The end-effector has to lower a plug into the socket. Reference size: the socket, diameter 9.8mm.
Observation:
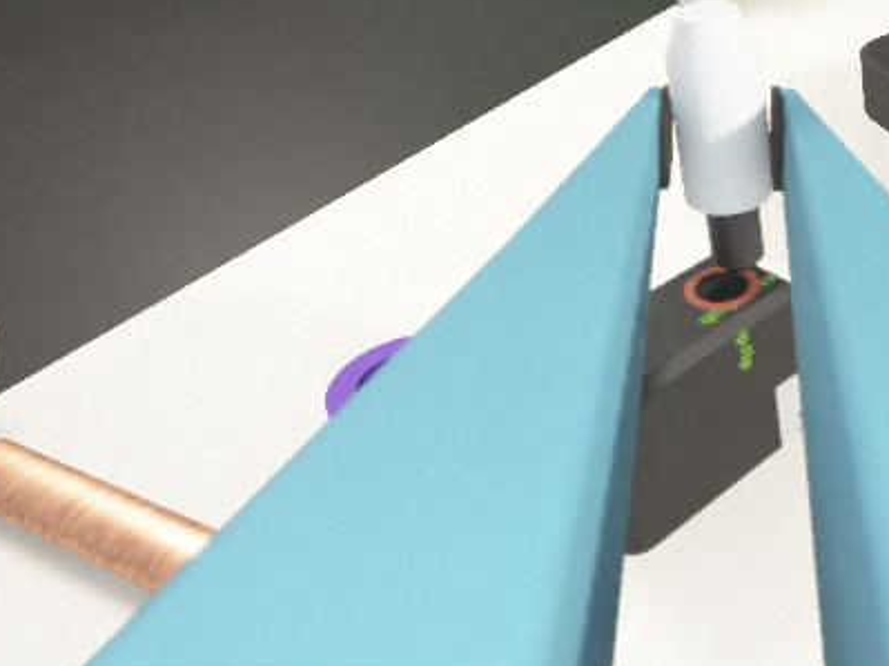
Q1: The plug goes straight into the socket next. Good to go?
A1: Not yet. Move the plug 3.5 mm left and 4.2 mm to the near side. Then push it straight in.
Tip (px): (738, 261)
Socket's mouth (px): (721, 286)
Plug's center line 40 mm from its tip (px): (711, 52)
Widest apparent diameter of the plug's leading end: 37 px
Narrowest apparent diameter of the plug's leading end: 20 px
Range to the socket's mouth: 18.7 cm
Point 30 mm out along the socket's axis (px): (702, 131)
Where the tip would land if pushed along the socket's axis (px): (740, 271)
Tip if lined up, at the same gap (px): (720, 276)
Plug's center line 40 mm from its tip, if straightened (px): (713, 52)
